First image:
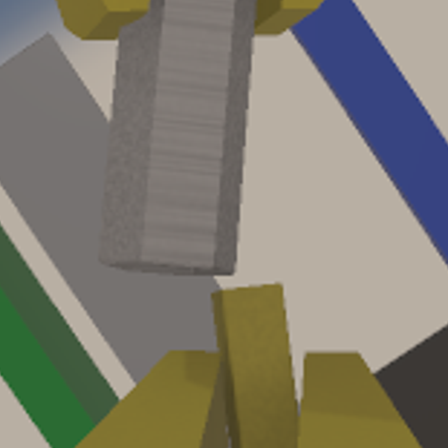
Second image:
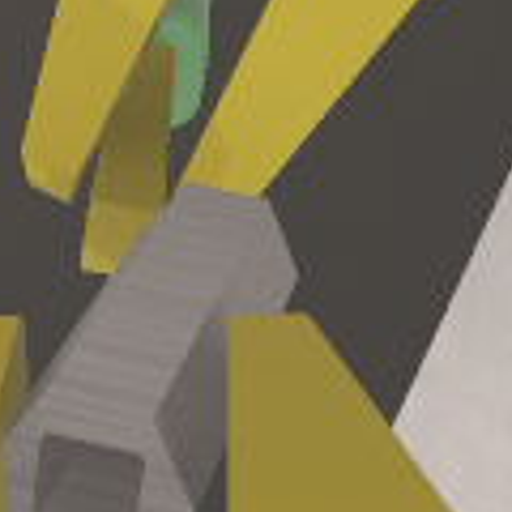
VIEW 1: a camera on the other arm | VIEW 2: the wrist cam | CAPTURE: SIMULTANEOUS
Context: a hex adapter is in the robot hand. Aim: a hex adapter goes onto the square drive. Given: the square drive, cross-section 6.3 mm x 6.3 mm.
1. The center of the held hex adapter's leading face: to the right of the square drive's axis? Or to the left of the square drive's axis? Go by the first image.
left
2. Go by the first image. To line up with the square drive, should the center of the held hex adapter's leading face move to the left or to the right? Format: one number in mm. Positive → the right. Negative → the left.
7.7
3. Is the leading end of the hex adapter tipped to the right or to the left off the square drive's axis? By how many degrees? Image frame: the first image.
left, 11°
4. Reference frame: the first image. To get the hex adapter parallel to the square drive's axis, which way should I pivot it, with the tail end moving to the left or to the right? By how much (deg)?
left, 11°
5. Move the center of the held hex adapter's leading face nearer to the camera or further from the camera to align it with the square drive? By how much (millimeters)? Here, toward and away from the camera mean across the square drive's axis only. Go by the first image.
further, 2.5 mm
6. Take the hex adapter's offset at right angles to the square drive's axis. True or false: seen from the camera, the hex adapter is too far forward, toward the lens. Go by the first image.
True
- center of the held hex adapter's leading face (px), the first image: [167, 269]
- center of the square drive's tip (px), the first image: [245, 288]
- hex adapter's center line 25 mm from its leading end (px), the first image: [187, 29]
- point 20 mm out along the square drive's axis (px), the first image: [222, 97]
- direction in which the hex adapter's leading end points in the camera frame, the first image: [-0.06, 0.99, -0.09]
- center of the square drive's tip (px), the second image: [121, 241]
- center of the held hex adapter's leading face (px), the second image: [216, 256]
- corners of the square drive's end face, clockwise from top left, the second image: [89, 201], [164, 213], [152, 281], [79, 269]
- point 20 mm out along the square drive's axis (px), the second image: [107, 345]
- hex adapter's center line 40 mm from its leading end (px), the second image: [95, 474]
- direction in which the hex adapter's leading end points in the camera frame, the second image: [0.19, -0.30, 0.93]
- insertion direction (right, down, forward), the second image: [0.00, -0.35, 0.94]
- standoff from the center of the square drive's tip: 2.7 mm
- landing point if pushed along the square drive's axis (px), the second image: [216, 244]
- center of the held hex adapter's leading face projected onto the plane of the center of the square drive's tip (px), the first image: [170, 296]
